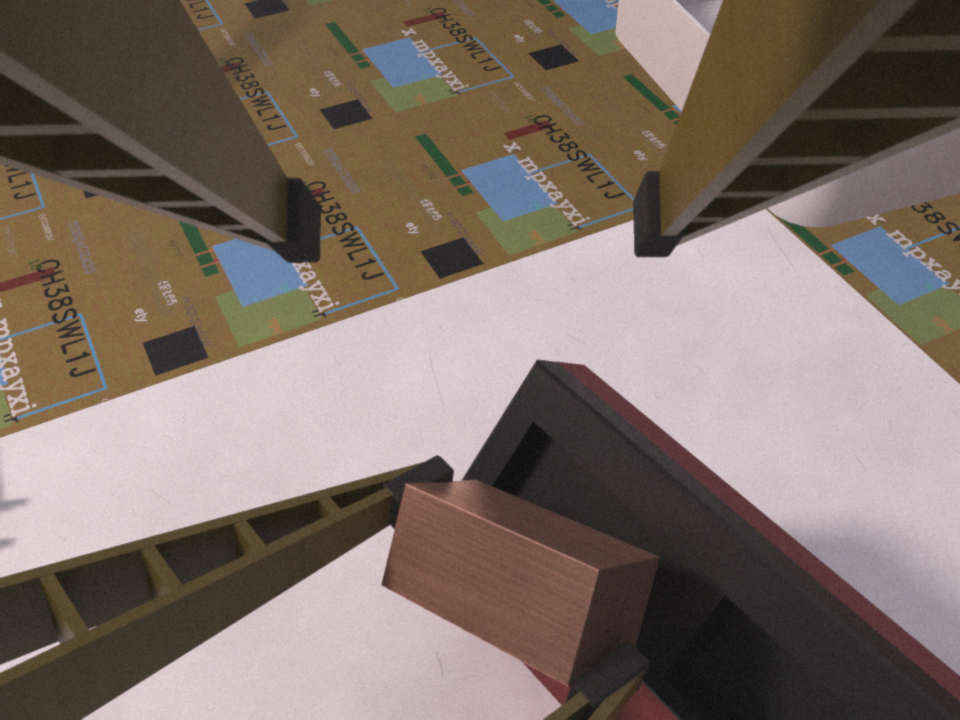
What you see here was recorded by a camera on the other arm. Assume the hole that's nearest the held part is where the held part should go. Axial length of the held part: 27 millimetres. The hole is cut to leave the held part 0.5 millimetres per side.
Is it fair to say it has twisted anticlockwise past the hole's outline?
Yes
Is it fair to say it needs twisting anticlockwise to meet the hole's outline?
No
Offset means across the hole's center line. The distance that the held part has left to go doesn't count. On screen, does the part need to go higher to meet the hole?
Yes
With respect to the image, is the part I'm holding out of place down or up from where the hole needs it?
down
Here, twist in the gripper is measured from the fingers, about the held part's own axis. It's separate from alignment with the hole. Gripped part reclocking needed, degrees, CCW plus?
-20°
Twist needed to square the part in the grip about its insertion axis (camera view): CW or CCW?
CW
